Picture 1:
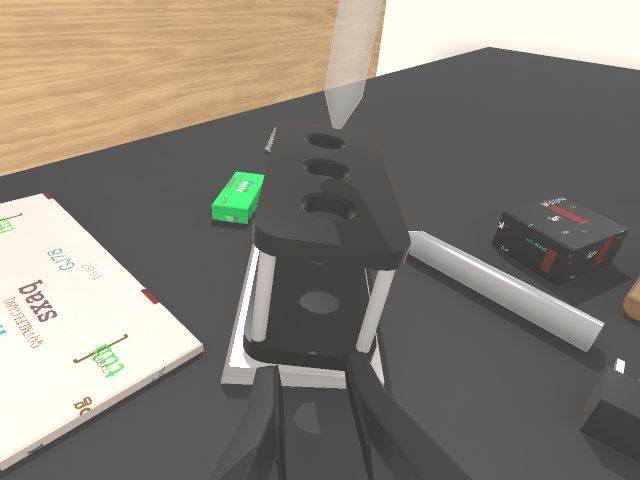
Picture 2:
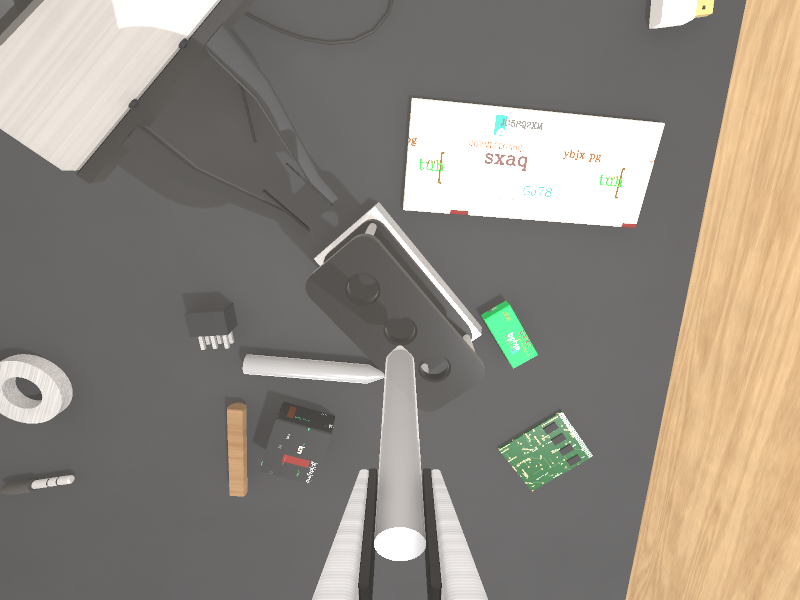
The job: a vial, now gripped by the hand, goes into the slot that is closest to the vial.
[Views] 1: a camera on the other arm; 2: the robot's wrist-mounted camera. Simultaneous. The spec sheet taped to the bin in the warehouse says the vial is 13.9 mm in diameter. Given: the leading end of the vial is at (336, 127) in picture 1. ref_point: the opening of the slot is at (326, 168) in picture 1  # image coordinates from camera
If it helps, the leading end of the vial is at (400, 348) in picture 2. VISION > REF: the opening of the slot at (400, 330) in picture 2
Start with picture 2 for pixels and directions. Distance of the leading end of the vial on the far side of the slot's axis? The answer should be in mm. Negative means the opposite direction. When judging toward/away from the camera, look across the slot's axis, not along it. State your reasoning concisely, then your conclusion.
Picture 2: leading end at (400, 348), slot at (400, 330)
Picture 1: leading end at (336, 127), slot at (326, 168)
Let g be the gap along the axis, d the offset away from picture 2's camera, and s the offset to the right in picture 2
s ≈ 0.2 mm
In picture 2 it looks 9.0 mm out along the axis: 0.45 g + 0.89 d = 9.0
In picture 1 it looks 15.5 mm out along the axis: 0.92 g + 0.31 d + 0.22 s = 15.5
Solving: g = 16.1 mm, d = 2.0 mm
Answer: 2.0

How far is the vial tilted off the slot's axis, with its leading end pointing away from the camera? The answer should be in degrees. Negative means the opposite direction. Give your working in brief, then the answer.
If it were straight, the vial would be seen about 30° from end-on
It's seen about 31° from end-on
Its tail end leans 31 - 30 = 1° away from the camera, so its leading end points towards the camera
Answer: -1

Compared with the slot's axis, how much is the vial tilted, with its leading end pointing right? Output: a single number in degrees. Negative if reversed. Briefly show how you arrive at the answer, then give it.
Leading end at (400, 348)
50 mm back along its center line: (400, 414)
If it were straight, that would be at (397, 412)
The difference has a component of 2.2 px right
At about 2.56 px/mm, that's 2.2 / 2.56 = 0.9 mm
Its tail end leans asin(0.9 / 50) = 1° that way, so its leading end points left
Answer: -1
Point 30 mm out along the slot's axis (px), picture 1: (341, 90)
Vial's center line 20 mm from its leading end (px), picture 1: (347, 71)
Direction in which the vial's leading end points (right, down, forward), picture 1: [-0.16, 0.85, 0.50]
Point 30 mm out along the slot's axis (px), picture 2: (399, 359)
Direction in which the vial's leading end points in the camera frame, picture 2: [0.00, -0.40, 0.92]
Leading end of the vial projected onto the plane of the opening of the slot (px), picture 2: (400, 334)
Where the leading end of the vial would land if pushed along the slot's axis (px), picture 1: (329, 167)

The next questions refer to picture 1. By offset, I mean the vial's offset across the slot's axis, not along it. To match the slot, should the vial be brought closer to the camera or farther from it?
Closer

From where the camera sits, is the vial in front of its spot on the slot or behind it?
behind
